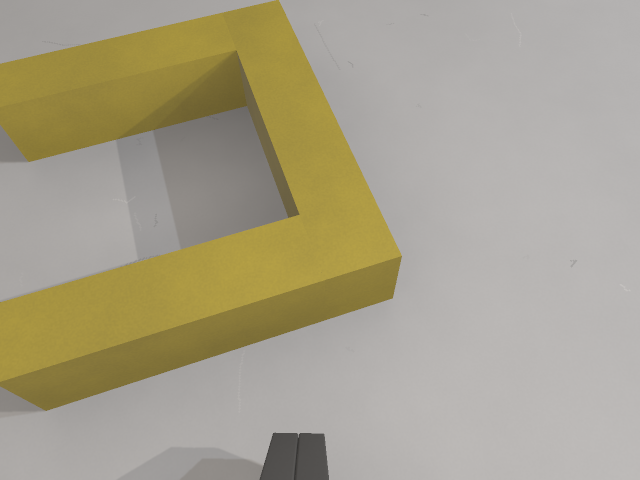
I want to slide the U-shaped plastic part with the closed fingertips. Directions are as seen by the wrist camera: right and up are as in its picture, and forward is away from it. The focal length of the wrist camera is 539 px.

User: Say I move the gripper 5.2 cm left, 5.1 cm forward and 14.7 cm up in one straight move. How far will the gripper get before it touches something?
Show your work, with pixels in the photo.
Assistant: Path of the gripper's tip: [299, 455] to [165, 5]
Height above the table: 1.0 cm to 4.3 cm
After 3.4 cm, a finger hits the U-shaped plastic part at [239, 315].
Answer: About 3.4 cm
